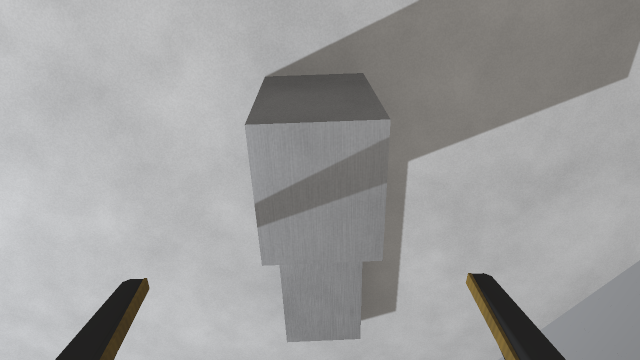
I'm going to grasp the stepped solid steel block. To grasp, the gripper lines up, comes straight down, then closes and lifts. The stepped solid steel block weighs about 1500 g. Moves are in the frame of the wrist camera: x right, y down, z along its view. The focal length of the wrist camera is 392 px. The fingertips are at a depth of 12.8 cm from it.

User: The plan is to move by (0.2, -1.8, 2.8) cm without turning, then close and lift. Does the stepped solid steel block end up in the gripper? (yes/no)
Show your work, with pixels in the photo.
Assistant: Open fingertips: (184, 217) and (445, 214)
Their height above the table: 4.1 cm
Way in: clear.
The fingers overlap it by 2.2 cm from their tips.
Width at the pads: 4.3 cm
Once gripped, the pads press on it head-on.
Weight: about 1500 g
Center of mass: (318, 196), 0.1 cm horizontally from the middle of where it's gripped
The pads can hold that.
Answer: yes

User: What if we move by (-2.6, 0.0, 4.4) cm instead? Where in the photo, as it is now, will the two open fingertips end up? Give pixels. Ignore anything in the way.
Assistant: (133, 256) and (370, 252)
